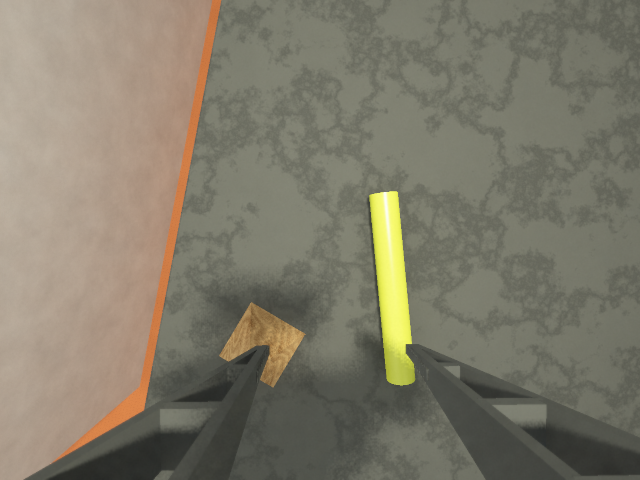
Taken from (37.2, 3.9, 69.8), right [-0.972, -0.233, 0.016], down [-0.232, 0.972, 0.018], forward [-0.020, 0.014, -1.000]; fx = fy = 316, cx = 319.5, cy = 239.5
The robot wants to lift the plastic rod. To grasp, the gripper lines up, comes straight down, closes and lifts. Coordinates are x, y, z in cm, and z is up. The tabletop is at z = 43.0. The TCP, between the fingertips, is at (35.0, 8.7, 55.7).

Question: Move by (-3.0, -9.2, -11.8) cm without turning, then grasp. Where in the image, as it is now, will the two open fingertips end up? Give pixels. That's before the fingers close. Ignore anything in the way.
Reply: (352, 196) and (426, 196)

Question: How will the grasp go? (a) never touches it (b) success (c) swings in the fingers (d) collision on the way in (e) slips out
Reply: b
